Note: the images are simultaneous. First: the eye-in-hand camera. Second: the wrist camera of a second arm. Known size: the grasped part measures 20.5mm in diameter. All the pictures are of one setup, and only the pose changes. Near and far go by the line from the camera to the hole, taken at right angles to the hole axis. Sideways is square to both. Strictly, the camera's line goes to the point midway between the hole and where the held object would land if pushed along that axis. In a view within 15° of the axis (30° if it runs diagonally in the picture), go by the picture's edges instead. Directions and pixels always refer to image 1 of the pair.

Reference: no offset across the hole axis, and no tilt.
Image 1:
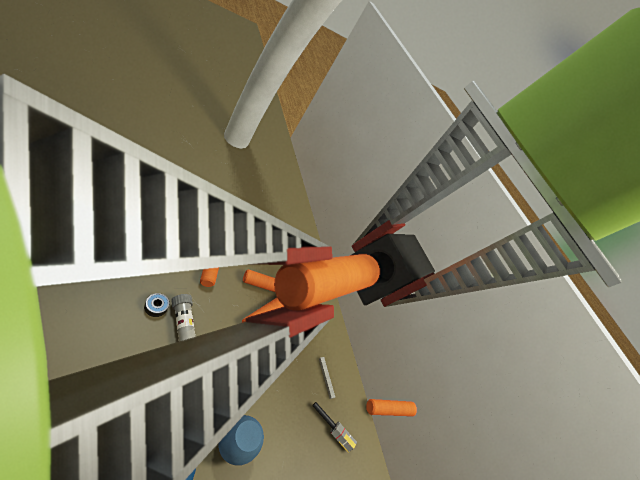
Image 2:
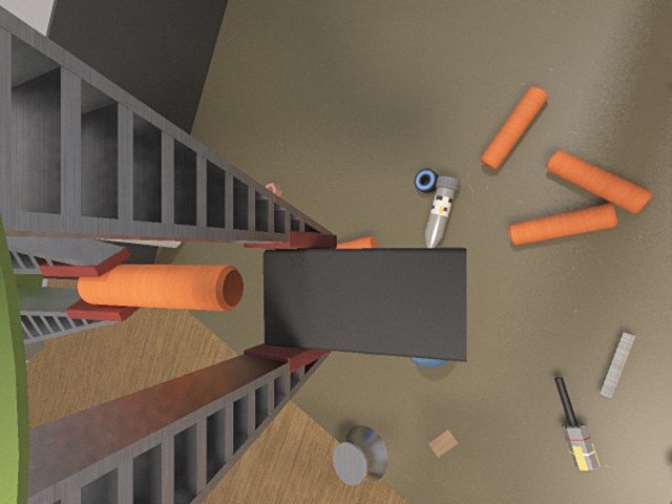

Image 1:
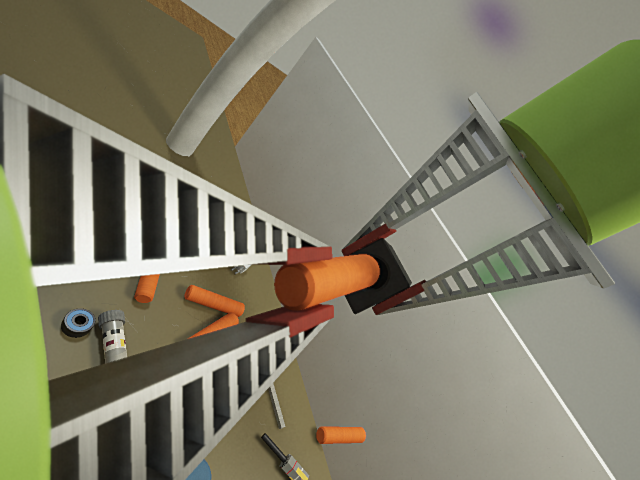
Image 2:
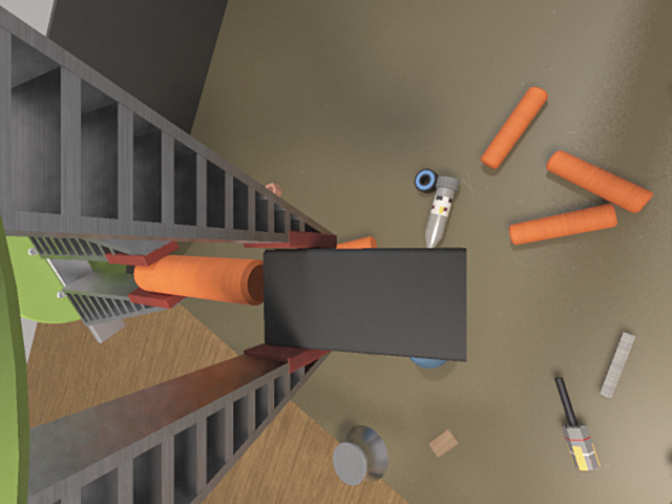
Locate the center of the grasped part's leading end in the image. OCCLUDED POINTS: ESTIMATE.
[364, 270]

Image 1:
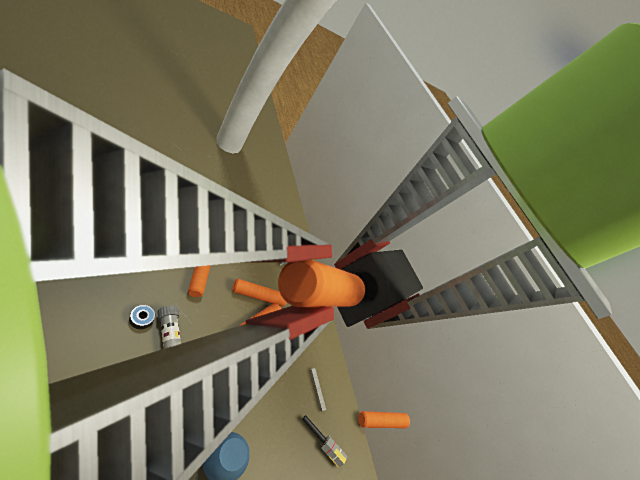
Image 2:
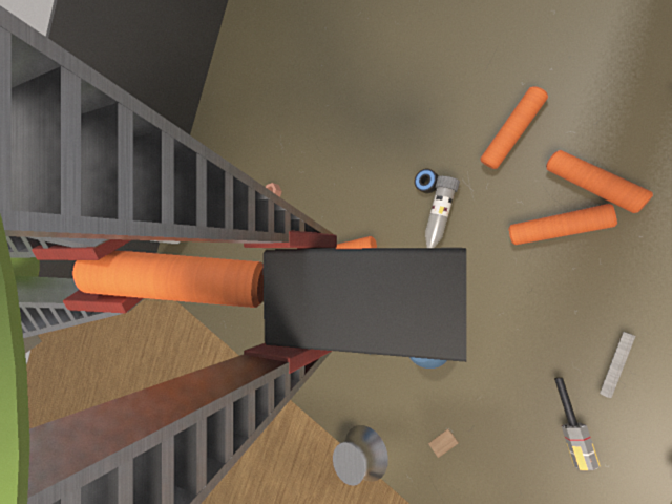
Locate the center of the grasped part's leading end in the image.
[349, 289]

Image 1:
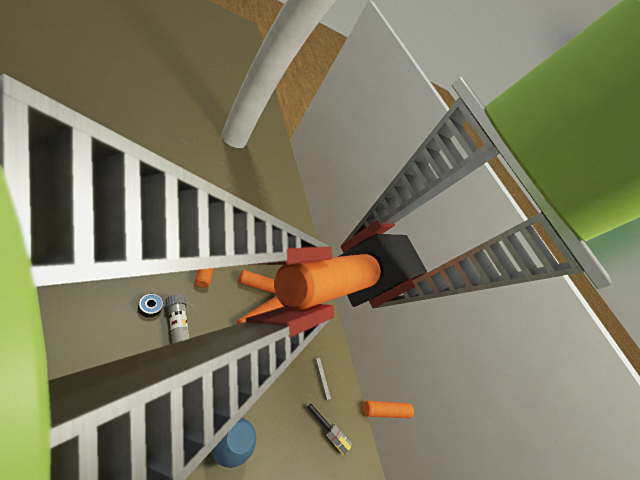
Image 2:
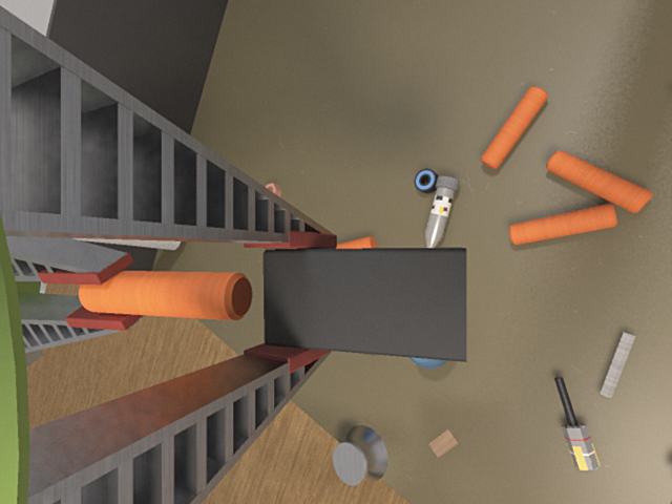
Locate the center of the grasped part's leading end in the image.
[365, 270]

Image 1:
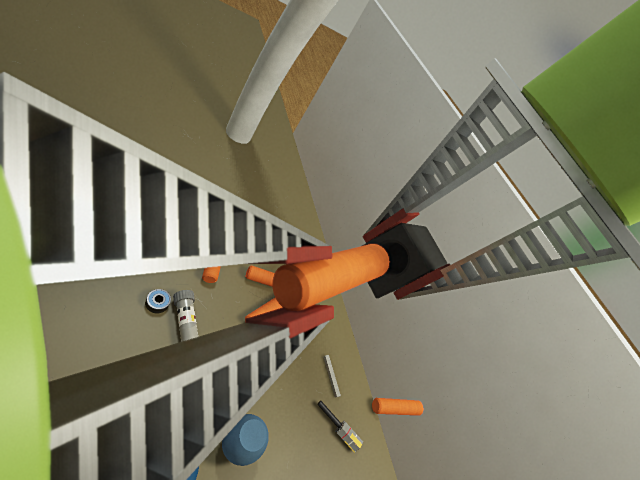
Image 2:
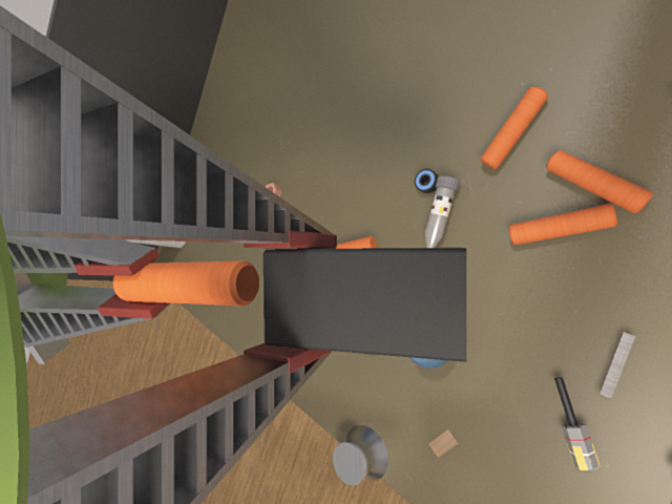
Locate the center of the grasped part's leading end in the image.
[375, 260]
